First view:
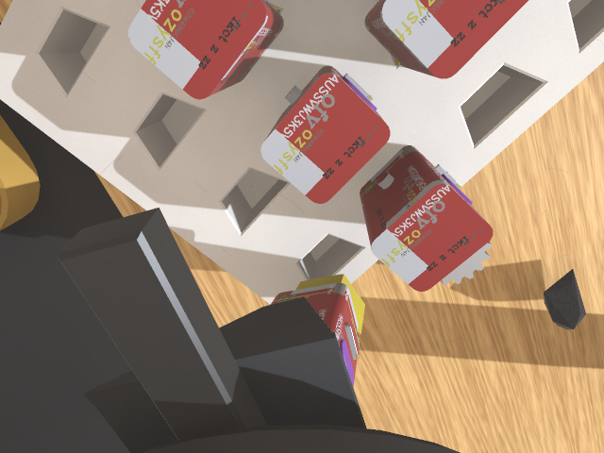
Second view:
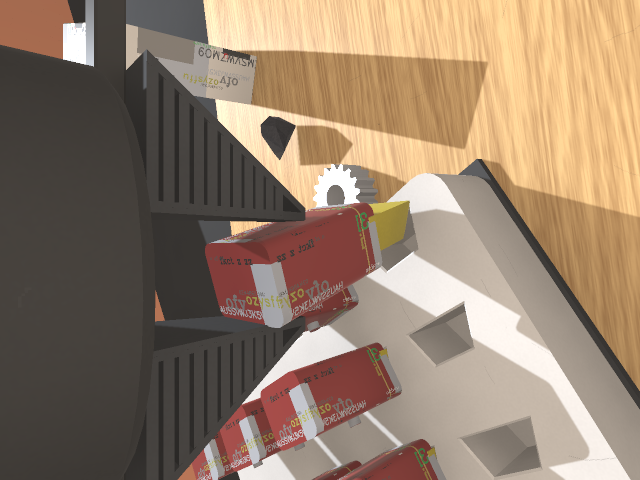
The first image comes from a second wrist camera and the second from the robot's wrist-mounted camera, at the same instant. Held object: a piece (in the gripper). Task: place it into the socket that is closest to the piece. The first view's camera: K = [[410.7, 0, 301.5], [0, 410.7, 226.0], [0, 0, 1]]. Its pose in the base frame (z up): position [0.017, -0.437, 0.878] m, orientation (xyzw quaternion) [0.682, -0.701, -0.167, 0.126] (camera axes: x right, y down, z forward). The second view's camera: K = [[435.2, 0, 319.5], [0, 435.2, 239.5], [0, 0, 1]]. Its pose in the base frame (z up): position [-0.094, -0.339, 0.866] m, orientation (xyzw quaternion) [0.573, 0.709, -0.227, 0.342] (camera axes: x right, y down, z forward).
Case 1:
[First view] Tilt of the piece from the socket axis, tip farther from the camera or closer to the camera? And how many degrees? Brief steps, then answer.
Tip at x=328, y=288
10 mm back along its center line: x=324, y=299
If it were straight, that would be at x=328, y=303
The difference has a component of 4.2 px closer to the camera
At about 2.31 px/mm, that's 4.2 / 2.31 = 1.8 mm
Its tail end leans asin(1.8 / 10) = 10° that way, so its tip points farther from the camera
So: 10° farther
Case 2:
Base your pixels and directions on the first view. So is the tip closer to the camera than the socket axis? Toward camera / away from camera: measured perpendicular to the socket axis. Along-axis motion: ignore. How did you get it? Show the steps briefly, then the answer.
The first view: tip at x=328, y=288, socket at x=325, y=260
The second view: tip at x=387, y=217, socket at x=392, y=244
Let g be the gap along the axis, d the offset away from the first view's camera, and s the offset to the right in the first view
s ≈ 1.0 mm
In the first view it looks 11.0 mm out along the axis: 0.48 g + 0.88 d - 0.01 s = 11.0
In the second view it looks 0.6 mm out along the axis: 0.63 g - 0.27 d + 0.73 s = 0.6
Solving: g = 4.2 mm, d = 10.2 mm
So: no
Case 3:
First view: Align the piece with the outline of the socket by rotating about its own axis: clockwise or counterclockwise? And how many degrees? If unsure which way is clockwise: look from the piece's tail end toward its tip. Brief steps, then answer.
Across its tip, its midline runs from x=304, y=292 to x=352, y=284
Matched to the socket, that would run from x=311, y=304 to x=345, y=272
So it's rolled about 32° clockwise
So: 32° counterclockwise
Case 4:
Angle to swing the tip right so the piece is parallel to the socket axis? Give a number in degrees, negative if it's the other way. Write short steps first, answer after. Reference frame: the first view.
Tip at x=328, y=288
10 mm back along its center line: x=324, y=299
If it were straight, that would be at x=328, y=303
The difference has a component of 4.1 px left
At about 2.76 px/mm, that's 4.1 / 2.76 = 1.5 mm
Its tail end leans asin(1.5 / 10) = 9° that way, so its tip points right
So: -9
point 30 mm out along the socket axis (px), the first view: x=325, y=305
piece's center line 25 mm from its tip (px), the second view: x=345, y=236
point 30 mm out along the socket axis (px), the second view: x=334, y=251
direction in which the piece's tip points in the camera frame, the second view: [0.65, -0.28, 0.71]
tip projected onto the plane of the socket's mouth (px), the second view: x=394, y=217
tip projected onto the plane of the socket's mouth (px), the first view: x=328, y=283
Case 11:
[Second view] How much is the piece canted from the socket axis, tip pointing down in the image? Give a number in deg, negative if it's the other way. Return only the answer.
-13
